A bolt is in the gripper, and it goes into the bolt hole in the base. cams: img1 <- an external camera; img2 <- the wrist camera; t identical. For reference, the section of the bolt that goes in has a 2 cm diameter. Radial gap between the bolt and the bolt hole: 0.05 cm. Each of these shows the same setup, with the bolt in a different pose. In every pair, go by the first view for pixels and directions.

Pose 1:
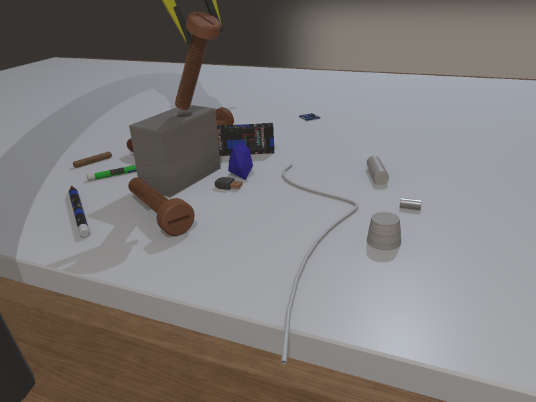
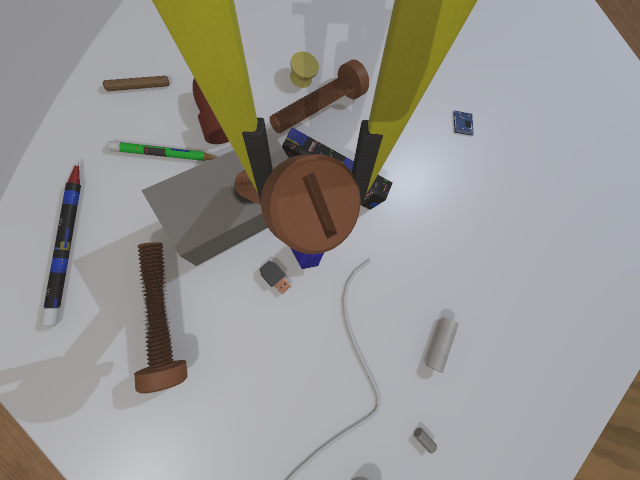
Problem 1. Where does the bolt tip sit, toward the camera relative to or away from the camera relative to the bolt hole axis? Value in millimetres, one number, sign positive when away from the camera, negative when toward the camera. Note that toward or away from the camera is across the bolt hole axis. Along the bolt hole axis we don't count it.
0
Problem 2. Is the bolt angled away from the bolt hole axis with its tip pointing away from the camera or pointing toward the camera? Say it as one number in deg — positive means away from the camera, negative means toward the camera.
19
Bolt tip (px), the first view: (182, 105)
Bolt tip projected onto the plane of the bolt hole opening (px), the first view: (183, 114)
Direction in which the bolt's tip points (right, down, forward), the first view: [-0.32, 0.71, 0.62]
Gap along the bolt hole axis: 11 mm

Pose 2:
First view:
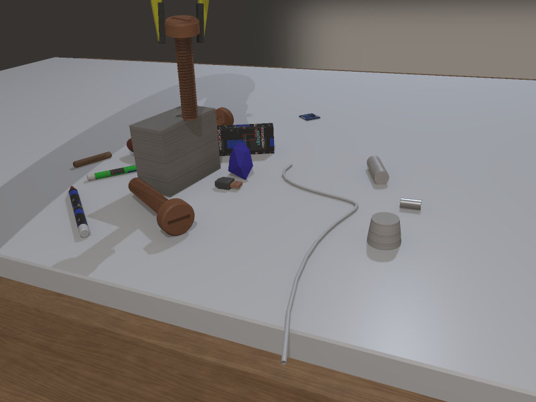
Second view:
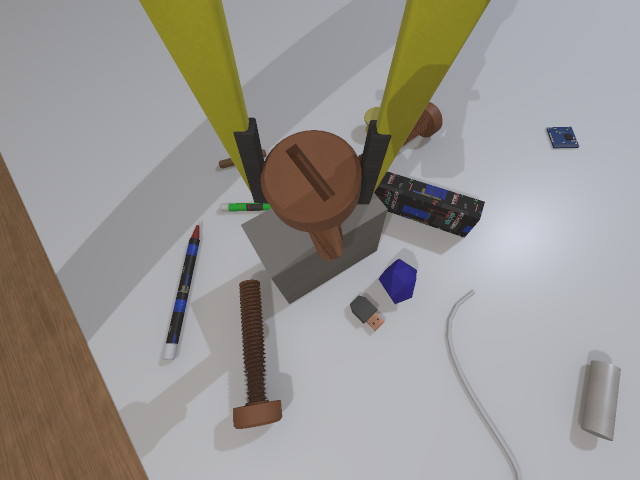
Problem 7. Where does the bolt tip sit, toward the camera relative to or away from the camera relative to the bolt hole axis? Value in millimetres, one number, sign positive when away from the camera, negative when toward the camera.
-28
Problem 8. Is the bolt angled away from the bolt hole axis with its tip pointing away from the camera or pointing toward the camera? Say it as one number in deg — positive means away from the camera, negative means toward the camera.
9
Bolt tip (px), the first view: (190, 117)
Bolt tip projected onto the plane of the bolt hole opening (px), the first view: (190, 120)
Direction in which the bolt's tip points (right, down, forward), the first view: [0.00, 0.82, 0.57]
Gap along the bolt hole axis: 4 mm

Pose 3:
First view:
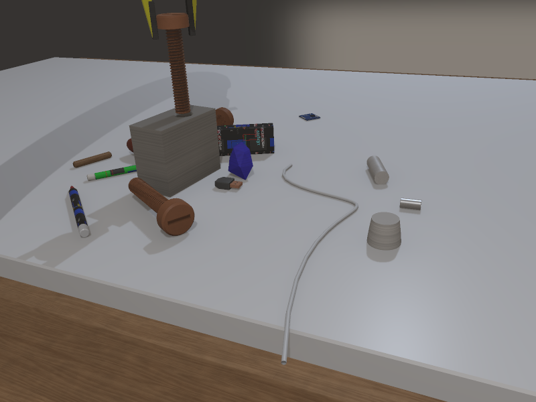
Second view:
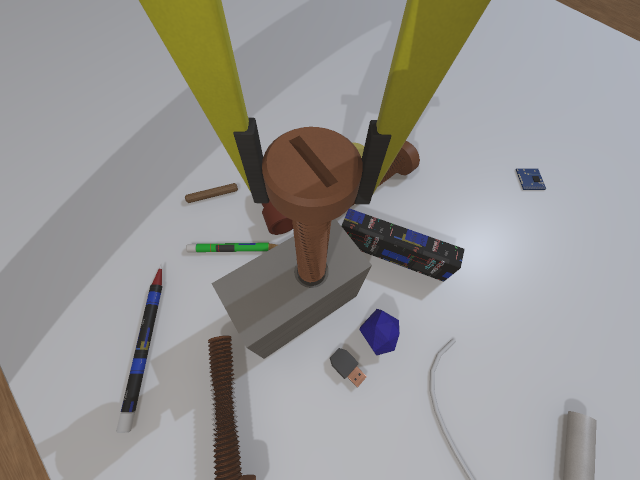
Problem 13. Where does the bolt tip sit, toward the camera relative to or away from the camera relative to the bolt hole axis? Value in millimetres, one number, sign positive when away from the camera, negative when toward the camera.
0
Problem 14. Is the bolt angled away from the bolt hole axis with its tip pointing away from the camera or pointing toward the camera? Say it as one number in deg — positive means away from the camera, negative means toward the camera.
0
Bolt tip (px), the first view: (183, 111)
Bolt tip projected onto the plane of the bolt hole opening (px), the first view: (183, 114)
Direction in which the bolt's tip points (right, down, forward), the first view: [0.04, 0.90, 0.44]
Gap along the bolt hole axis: 3 mm

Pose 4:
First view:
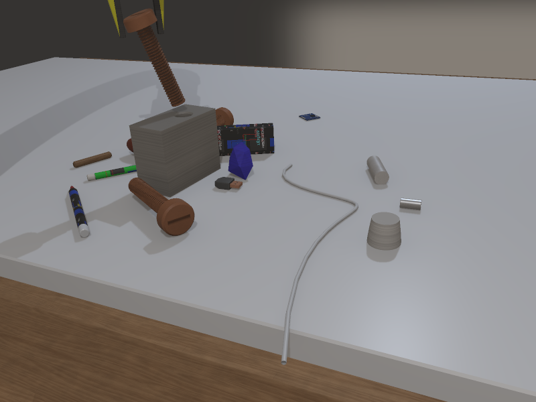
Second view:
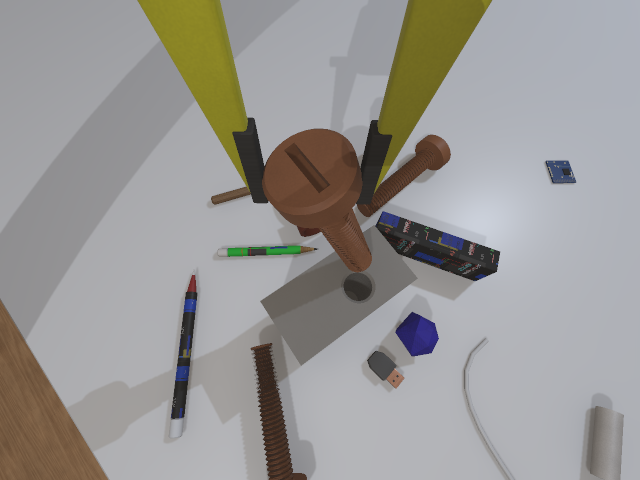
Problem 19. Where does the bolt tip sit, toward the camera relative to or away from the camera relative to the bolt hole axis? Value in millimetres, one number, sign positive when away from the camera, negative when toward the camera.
16
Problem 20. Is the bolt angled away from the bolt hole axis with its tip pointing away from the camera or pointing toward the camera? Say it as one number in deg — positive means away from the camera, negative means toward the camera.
3
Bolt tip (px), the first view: (178, 103)
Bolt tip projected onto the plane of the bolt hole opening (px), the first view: (179, 111)
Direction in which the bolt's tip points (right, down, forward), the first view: [0.33, 0.80, 0.50]
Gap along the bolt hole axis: 11 mm
